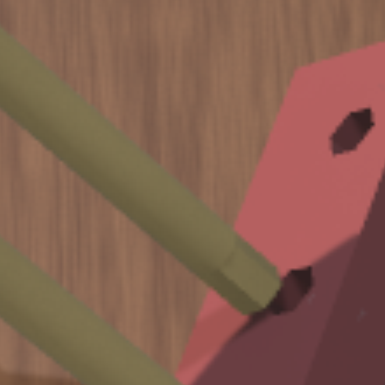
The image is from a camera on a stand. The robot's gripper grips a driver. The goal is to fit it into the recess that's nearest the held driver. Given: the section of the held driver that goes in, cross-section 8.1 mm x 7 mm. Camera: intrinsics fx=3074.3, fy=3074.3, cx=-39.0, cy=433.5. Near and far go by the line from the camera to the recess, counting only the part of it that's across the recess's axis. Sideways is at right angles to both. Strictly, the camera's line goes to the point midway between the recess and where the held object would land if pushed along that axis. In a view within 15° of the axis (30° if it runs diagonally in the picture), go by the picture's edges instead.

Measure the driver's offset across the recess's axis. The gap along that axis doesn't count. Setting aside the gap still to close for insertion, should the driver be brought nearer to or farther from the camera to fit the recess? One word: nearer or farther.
nearer

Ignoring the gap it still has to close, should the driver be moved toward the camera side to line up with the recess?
Yes

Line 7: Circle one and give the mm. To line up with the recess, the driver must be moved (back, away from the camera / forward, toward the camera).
Forward, toward the camera, 3.4 mm

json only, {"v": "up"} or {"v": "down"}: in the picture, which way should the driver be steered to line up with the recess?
{"v": "up"}

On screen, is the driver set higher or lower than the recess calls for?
lower
